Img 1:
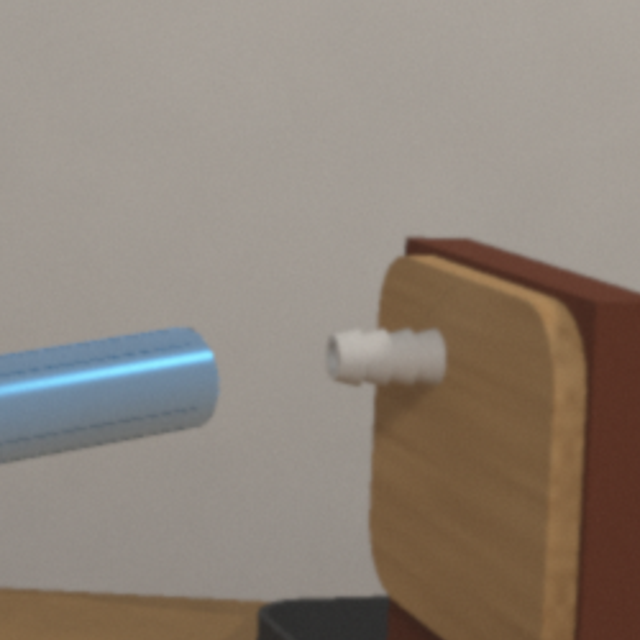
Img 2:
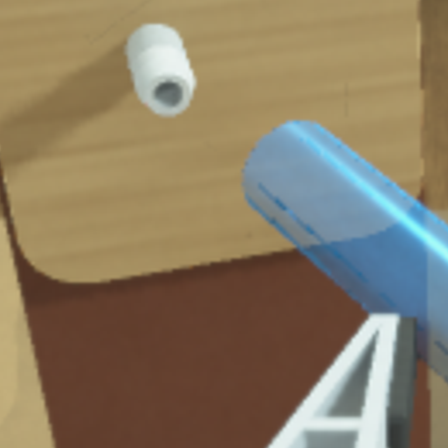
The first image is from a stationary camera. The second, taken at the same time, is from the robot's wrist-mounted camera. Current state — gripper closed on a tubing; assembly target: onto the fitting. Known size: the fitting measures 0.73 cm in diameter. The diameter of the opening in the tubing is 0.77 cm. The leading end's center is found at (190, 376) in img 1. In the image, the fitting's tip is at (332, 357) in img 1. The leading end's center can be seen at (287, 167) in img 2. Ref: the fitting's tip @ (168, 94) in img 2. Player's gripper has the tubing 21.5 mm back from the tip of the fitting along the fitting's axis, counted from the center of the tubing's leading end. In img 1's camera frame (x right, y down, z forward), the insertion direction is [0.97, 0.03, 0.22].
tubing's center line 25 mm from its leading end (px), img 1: (12, 407)
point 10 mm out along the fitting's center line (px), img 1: (257, 357)
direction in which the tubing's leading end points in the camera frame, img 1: [0.83, -0.07, 0.55]
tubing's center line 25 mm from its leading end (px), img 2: (418, 277)
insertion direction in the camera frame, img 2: [-0.33, -0.51, 0.79]
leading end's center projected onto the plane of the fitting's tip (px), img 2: (253, 86)
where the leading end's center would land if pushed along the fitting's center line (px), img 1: (360, 376)
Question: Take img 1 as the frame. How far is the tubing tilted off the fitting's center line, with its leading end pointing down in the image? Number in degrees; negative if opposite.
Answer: -8
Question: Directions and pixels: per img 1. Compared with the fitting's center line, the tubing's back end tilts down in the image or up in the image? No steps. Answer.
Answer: down
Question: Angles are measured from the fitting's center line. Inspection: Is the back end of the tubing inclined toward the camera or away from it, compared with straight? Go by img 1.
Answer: The back end is inclined 20° toward the camera.
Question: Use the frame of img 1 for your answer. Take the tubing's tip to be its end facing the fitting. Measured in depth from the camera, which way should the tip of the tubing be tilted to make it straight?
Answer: Toward the camera
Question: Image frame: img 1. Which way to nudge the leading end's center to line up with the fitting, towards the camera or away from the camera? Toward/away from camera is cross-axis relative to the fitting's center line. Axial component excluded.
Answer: away
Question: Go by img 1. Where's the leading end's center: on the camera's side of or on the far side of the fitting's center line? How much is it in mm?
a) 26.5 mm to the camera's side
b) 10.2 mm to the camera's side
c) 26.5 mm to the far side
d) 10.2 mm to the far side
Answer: b
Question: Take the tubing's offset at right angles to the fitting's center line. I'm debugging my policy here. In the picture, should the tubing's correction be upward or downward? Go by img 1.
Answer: Upward
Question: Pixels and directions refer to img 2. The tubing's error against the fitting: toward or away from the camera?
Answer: Away
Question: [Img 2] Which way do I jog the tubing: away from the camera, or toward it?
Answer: toward
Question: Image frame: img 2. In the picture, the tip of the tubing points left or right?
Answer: left
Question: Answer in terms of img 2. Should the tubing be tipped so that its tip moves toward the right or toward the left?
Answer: Its tip should move toward the right.
